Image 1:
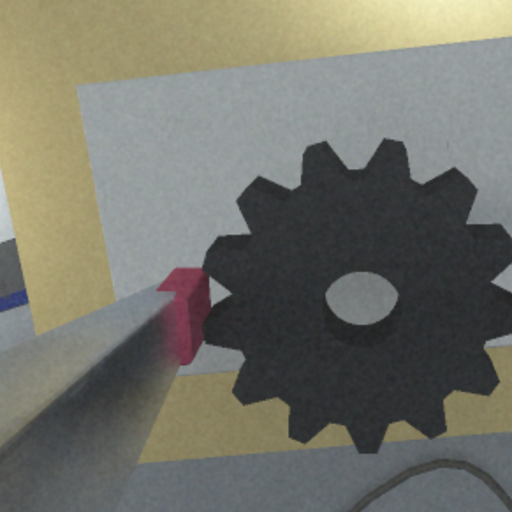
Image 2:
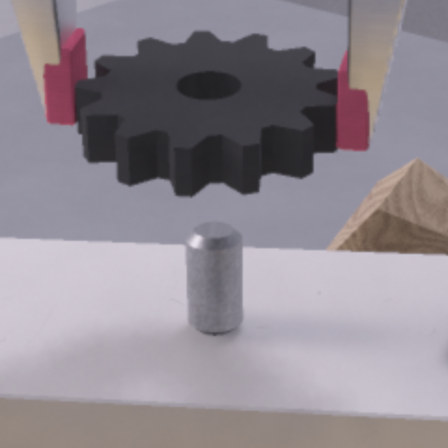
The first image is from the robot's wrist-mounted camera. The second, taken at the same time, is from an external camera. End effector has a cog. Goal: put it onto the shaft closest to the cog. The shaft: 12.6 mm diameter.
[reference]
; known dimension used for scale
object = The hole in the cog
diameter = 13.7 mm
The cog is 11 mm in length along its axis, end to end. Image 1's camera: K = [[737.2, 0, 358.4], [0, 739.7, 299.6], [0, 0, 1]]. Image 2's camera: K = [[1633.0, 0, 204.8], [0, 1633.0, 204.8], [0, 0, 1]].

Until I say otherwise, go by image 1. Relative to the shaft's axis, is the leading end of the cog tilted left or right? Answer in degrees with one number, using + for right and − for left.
-1
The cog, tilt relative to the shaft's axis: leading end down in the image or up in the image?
up
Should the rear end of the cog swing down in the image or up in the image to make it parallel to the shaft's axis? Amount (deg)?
up, 5°
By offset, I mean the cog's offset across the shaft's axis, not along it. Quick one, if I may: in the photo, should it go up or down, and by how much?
Up, 4.3 mm
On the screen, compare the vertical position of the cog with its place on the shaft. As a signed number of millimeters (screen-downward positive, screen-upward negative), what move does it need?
-4.3 mm
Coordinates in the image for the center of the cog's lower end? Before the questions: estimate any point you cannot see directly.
[361, 290]
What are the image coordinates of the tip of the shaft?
[361, 244]
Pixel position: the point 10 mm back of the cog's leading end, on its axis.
[361, 308]
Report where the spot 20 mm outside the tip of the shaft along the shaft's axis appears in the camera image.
[359, 262]
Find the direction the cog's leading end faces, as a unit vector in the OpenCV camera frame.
[0.00, -0.32, 0.95]
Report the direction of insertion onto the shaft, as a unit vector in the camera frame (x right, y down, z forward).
[0.02, -0.24, 0.97]
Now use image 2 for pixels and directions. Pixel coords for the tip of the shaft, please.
[213, 229]
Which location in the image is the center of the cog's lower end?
[209, 132]
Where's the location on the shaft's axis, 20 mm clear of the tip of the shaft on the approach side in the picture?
[212, 146]
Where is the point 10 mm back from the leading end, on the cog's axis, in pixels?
[208, 89]
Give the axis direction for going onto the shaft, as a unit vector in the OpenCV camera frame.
[0.02, 0.91, 0.42]
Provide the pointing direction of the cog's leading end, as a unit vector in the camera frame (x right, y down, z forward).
[0.02, 0.86, 0.50]
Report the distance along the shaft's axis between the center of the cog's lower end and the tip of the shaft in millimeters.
25.1 mm
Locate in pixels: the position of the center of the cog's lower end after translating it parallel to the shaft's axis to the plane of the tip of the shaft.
[211, 238]
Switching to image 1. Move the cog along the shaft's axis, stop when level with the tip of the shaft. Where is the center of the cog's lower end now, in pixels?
[364, 264]
